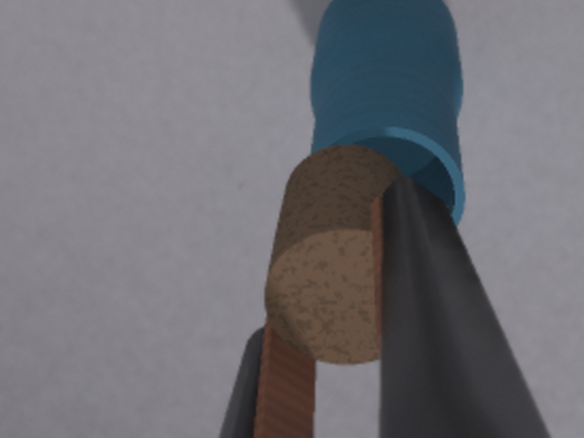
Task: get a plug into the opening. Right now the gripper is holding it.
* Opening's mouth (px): [384, 199]
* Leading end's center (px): [346, 200]
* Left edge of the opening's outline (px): [315, 196]
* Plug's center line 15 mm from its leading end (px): [346, 257]
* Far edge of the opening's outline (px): [381, 258]
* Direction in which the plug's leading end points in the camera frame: [0.00, -0.56, 0.83]
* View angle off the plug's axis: 30 degrees
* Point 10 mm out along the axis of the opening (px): [384, 236]
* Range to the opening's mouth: 15.1 cm
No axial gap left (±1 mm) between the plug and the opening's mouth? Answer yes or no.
Yes
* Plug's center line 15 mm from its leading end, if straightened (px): [342, 257]
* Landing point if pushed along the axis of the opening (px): [346, 198]
